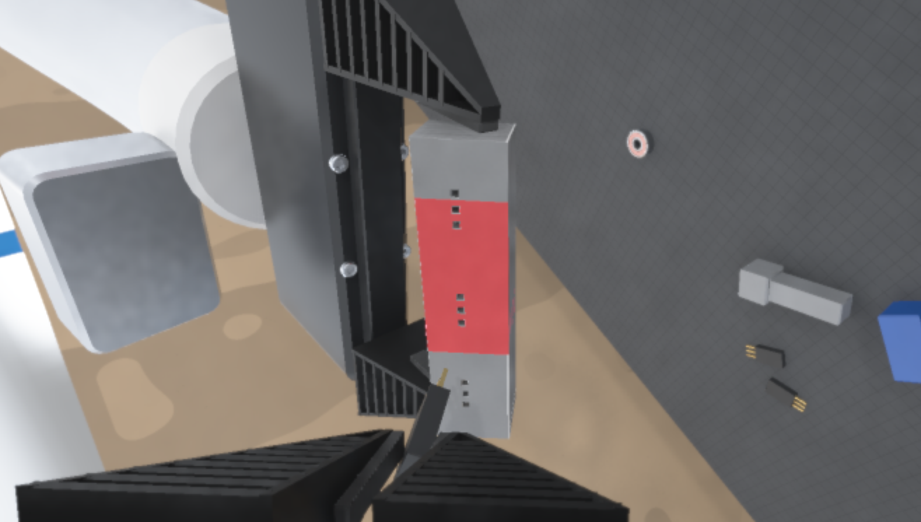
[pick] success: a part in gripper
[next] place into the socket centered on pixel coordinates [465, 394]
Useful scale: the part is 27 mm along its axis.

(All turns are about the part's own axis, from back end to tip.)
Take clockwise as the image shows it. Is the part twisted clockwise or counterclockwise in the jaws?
Clockwise
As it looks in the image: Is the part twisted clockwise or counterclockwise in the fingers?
Clockwise
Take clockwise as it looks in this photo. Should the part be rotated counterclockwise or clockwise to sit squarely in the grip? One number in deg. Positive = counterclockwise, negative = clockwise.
+23
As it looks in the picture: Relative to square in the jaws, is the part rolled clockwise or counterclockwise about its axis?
Clockwise
